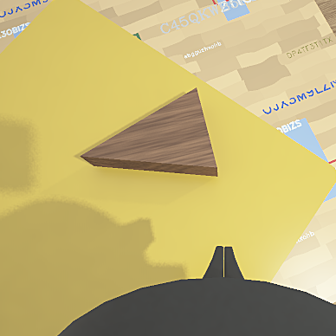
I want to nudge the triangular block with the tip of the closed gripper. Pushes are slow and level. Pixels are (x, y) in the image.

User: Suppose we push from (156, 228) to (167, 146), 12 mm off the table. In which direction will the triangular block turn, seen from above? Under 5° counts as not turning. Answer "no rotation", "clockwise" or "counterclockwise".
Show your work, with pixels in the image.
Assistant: In the image, it goes mostly up.
The center of mass is at (167, 142).
The push's line passes through the center of mass.
Pushing up, through the center of mass, slides it with almost no turn.
Answer: no rotation
